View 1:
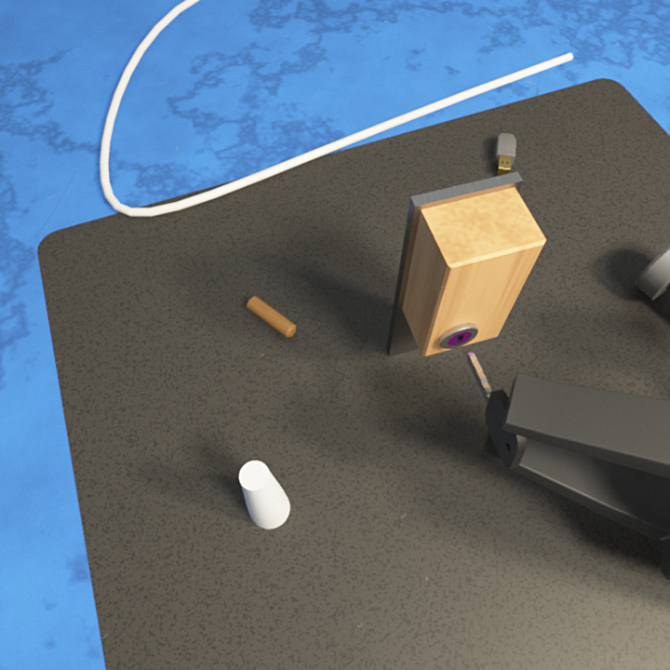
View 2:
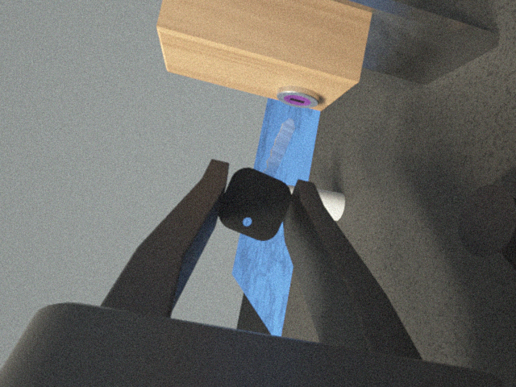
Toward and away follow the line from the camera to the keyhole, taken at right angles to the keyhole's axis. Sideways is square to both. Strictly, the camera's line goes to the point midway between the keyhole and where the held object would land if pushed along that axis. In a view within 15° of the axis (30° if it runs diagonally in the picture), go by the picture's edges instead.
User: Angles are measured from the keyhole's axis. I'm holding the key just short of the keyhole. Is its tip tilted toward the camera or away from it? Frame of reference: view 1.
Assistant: Away from the camera.

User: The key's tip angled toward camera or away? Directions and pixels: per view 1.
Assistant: away

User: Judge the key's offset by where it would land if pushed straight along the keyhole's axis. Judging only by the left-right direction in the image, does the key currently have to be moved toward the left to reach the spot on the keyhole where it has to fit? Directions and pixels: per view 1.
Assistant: Yes

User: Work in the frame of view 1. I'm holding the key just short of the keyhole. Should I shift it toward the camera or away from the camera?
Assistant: I should shift it away from the camera.

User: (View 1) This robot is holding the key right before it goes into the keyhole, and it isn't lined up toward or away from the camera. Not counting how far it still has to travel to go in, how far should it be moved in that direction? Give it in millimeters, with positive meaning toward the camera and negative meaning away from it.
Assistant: -1.0 mm
